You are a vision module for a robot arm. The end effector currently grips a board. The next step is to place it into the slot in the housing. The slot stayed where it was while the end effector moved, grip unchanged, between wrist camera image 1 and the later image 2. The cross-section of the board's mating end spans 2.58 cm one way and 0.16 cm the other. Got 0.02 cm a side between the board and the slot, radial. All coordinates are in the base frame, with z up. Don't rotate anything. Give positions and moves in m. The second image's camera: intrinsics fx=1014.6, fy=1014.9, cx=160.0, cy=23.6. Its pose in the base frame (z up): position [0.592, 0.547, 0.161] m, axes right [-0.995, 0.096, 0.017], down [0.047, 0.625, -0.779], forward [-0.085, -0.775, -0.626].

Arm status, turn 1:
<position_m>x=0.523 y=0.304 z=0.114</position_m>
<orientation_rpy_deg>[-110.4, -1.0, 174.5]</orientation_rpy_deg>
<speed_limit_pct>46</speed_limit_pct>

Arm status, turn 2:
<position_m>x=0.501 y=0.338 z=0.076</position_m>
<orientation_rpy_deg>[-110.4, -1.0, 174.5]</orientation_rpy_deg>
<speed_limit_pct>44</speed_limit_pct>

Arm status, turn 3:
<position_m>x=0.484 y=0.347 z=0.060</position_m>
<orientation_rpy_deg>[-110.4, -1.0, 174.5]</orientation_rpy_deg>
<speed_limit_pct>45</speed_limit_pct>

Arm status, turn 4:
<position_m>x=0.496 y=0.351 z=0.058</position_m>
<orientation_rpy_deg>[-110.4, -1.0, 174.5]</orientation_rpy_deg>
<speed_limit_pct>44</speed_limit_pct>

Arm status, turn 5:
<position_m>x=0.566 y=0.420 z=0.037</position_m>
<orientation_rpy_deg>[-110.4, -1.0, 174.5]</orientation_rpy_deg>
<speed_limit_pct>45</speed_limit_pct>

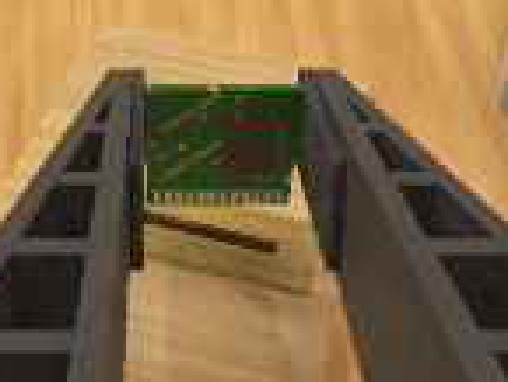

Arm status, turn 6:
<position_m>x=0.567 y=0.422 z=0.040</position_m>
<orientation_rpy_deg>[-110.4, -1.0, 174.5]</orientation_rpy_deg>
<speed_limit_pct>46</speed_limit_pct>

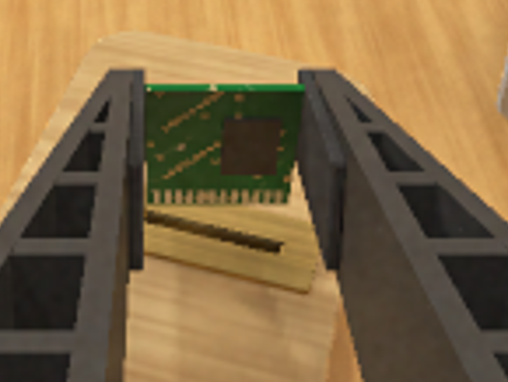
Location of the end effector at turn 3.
x=0.484 y=0.347 z=0.060
